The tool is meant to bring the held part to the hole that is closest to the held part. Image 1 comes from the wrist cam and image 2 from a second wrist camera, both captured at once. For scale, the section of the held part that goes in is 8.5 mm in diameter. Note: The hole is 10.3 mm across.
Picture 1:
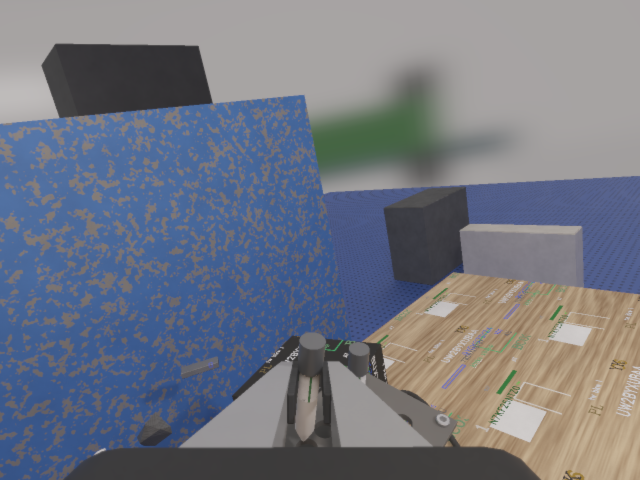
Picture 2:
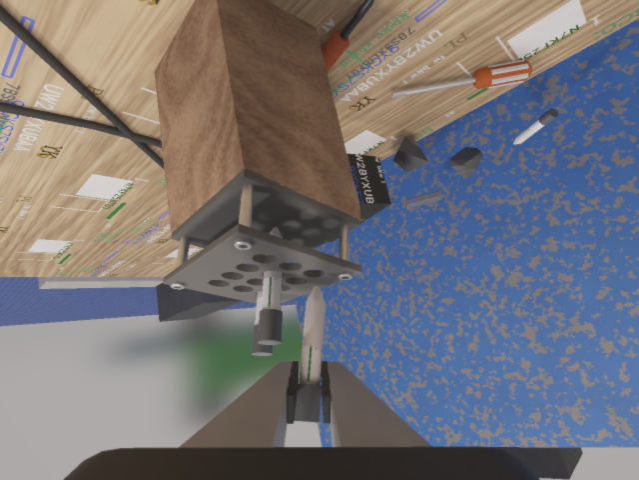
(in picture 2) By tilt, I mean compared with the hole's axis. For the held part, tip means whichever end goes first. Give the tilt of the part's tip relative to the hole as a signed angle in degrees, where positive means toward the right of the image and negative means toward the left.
+4°
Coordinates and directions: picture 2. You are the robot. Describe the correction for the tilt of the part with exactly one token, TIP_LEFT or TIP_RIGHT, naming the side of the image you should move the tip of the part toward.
TIP_LEFT
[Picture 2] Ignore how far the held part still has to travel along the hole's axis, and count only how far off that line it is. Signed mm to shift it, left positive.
1.3 mm
